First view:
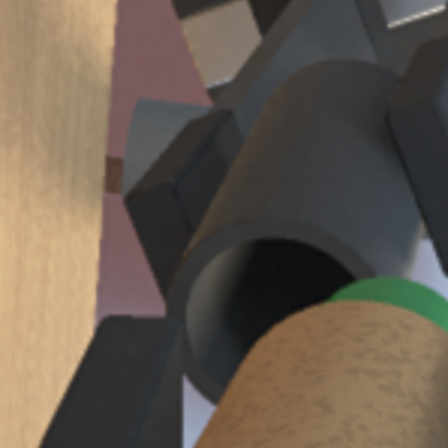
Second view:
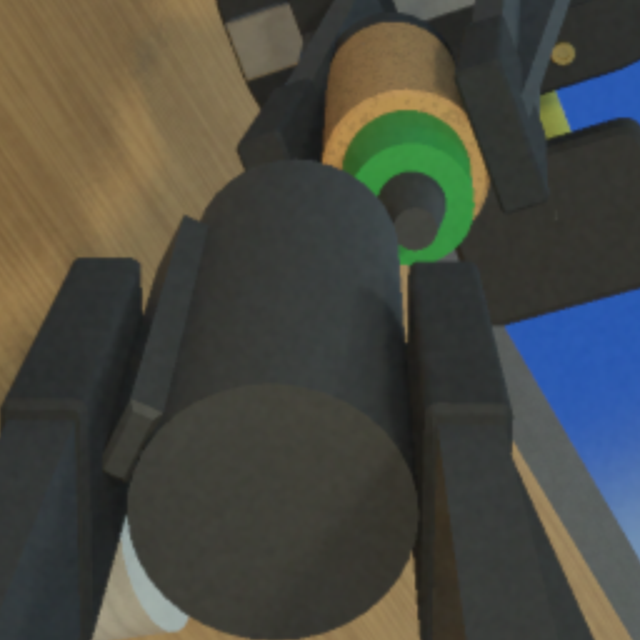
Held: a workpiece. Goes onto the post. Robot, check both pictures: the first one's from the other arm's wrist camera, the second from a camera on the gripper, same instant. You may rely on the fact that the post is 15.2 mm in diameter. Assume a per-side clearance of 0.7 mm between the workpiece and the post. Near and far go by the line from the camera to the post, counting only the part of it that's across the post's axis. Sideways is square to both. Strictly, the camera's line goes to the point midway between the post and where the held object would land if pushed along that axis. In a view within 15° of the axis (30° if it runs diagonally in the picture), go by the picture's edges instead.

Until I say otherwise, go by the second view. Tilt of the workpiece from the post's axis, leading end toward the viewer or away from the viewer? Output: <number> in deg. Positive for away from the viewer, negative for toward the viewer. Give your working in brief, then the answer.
If it were straight, the workpiece would be seen about 19° from end-on
It's seen about 24° from end-on
Its rear end leans 24 - 19 = 5° away from the viewer, so its leading end points toward the viewer
So: -5

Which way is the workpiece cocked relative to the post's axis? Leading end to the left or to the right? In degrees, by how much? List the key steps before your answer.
Leading end at (296, 255)
30 mm back along its center line: (281, 412)
If it were straight, that would be at (283, 378)
The difference has a component of 3.0 px to the left
At about 12.65 px/mm, that's 3.0 / 12.65 = 0.2 mm
Its rear end leans asin(0.2 / 30) = 0° that way
So: 0 deg

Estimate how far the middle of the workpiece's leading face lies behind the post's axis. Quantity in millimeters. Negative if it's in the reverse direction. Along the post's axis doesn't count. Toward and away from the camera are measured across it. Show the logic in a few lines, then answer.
Leading end at (296, 255), post at (415, 229)
Gap along the axis ≈ 4.6 mm
Pushed straight on, it lands at (297, 240)
Its miss has a component of 8.1 px away from the viewer
Scale that way ≈ 9.41 px/mm
Offset = 8.1 / 9.41 = 0.9 mm
So: 0.9
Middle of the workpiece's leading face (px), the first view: (279, 326)
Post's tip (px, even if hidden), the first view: (406, 320)
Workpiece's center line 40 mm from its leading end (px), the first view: (342, 159)
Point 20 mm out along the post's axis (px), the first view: (436, 243)
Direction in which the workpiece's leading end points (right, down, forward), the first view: [-0.11, 0.28, -0.96]
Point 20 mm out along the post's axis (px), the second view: (426, 298)
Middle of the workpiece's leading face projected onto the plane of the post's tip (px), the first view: (268, 346)

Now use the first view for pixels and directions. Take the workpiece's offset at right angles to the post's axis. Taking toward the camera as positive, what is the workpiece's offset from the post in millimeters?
-7.5 mm

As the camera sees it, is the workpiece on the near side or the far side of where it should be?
the far side
